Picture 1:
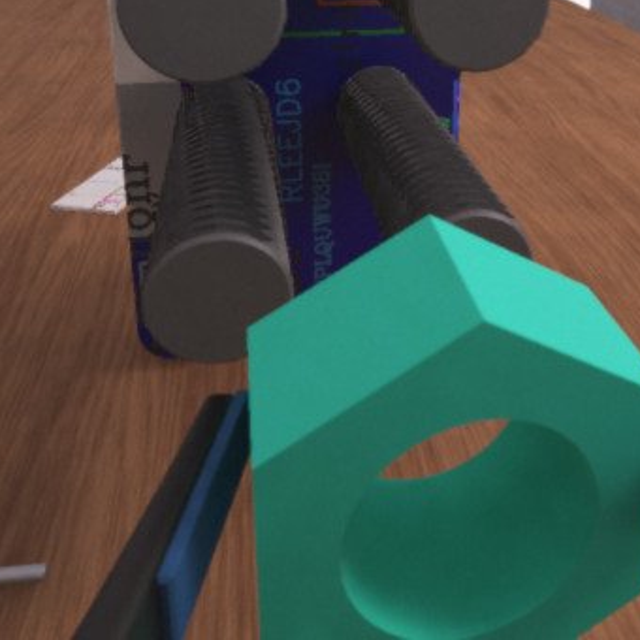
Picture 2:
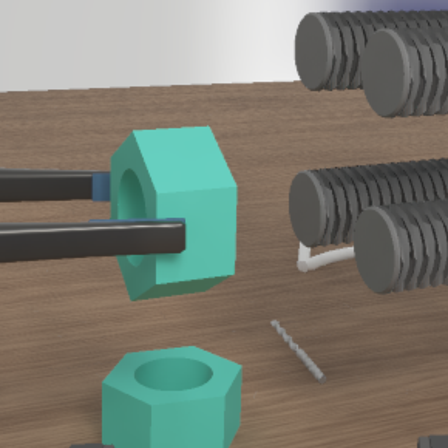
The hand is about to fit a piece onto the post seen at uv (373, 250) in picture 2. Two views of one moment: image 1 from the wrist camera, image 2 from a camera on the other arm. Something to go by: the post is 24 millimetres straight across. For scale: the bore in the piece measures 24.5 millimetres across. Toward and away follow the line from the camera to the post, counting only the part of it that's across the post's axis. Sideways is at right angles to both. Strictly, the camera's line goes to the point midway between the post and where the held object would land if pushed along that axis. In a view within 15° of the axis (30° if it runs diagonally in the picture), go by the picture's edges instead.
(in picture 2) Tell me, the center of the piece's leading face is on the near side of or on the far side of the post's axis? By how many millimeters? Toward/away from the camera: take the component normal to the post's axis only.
Far side, 14 mm
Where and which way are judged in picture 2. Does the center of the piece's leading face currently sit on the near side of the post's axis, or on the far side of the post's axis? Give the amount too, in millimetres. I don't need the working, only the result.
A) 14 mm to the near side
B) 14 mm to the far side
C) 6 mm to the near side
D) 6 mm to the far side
B
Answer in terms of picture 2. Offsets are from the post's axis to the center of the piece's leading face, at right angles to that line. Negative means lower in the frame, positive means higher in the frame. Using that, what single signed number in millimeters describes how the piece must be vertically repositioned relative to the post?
-15 mm
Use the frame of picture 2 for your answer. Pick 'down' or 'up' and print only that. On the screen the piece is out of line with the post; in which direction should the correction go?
down
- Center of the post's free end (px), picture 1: (471, 274)
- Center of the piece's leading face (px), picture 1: (424, 390)
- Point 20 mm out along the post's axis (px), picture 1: (509, 343)
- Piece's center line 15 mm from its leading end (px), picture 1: (459, 489)
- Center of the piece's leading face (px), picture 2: (207, 209)
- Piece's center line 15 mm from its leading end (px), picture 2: (152, 215)
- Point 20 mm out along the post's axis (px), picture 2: (305, 259)
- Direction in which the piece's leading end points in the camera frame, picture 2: [0.89, -0.04, 0.45]
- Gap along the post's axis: 40 mm
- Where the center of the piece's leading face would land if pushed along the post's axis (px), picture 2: (343, 196)
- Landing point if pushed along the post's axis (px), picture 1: (368, 231)
